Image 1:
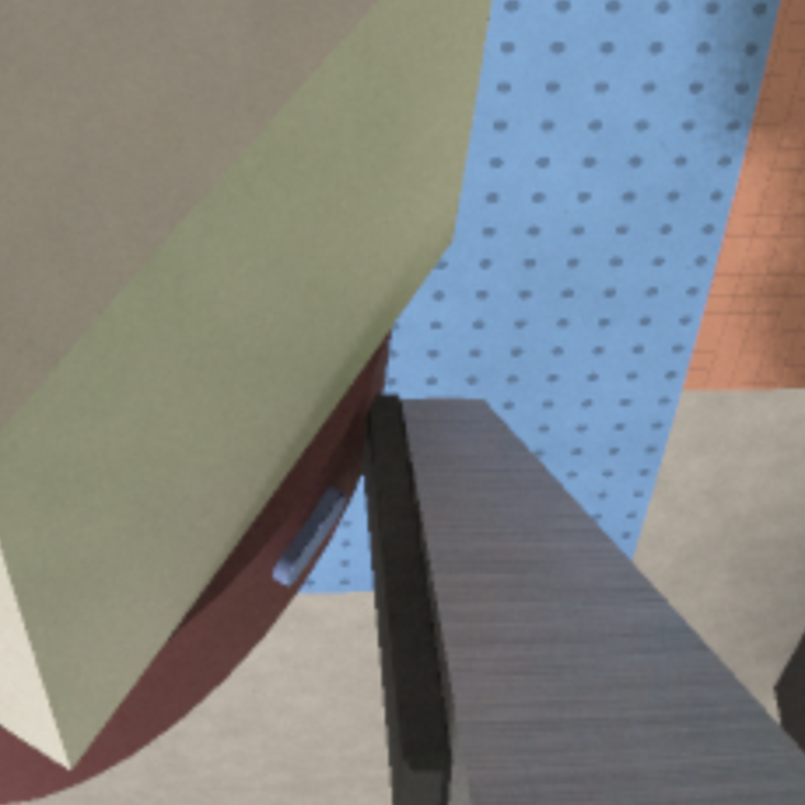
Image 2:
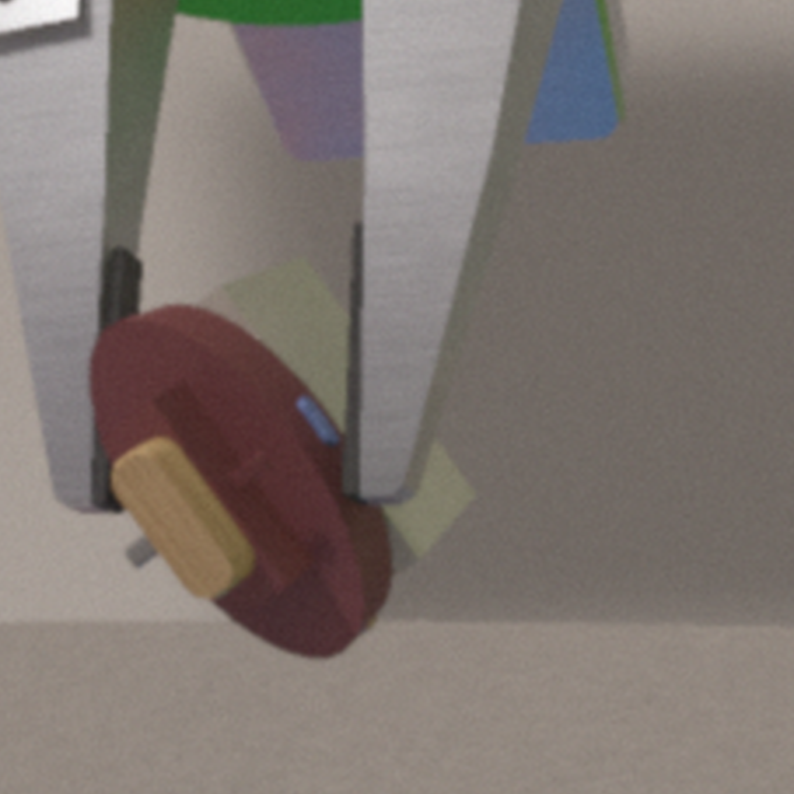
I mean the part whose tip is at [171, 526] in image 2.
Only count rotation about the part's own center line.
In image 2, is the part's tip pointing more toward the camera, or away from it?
Toward
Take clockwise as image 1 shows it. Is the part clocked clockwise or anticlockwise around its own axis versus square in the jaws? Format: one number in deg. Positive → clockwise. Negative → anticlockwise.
31.4
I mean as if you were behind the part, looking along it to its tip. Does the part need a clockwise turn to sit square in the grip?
No
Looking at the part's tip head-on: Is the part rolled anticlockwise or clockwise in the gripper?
Anticlockwise
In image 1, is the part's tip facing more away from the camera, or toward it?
Away
